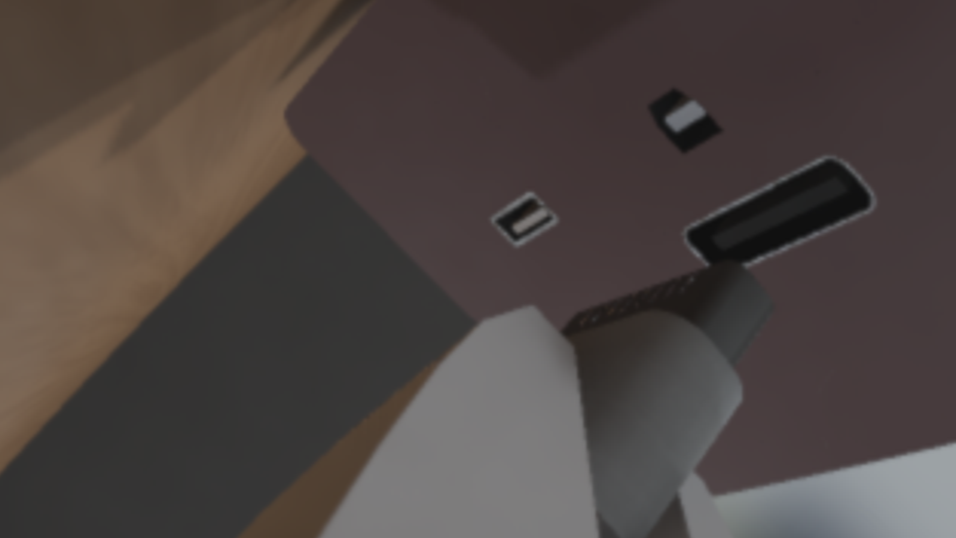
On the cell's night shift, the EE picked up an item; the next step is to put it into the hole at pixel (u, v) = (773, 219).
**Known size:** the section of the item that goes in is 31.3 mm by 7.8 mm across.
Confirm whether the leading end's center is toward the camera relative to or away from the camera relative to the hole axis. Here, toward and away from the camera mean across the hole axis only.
toward
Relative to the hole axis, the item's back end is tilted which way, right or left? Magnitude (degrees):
left, 2 degrees
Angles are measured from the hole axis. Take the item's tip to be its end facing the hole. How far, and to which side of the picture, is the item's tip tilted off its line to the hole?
2° to the right
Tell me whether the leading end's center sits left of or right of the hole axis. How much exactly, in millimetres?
left, 4.1 mm
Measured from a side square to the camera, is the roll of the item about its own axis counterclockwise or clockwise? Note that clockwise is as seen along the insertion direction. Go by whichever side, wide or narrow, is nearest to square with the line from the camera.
clockwise
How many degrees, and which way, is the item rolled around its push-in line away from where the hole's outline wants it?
4° clockwise.
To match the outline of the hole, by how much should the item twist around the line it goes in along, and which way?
Anticlockwise, 4°.
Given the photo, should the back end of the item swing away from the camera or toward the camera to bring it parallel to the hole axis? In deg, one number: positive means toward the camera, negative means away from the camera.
-1
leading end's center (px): (667, 312)
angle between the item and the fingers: 42 degrees
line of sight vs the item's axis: 55 degrees
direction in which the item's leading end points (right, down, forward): [0.54, -0.62, 0.57]
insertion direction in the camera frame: [0.51, -0.65, 0.56]
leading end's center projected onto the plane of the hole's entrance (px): (760, 179)
